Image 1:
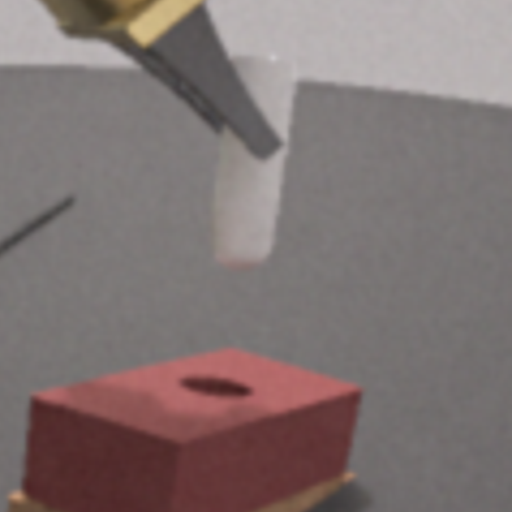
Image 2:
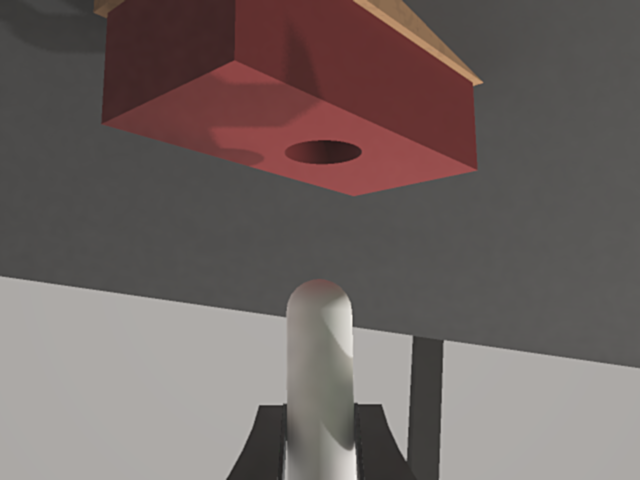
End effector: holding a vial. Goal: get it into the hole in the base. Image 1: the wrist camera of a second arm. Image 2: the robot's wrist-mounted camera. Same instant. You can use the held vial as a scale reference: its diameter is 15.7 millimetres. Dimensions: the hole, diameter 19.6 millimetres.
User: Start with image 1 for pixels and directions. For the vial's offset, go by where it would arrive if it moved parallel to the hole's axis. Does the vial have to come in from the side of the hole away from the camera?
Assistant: No
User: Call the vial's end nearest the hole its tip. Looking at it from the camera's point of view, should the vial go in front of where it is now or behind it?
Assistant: behind
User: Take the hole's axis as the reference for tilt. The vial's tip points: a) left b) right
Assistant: b
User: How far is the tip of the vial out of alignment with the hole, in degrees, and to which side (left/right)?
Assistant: 2 degrees, right
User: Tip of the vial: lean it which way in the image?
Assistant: Left
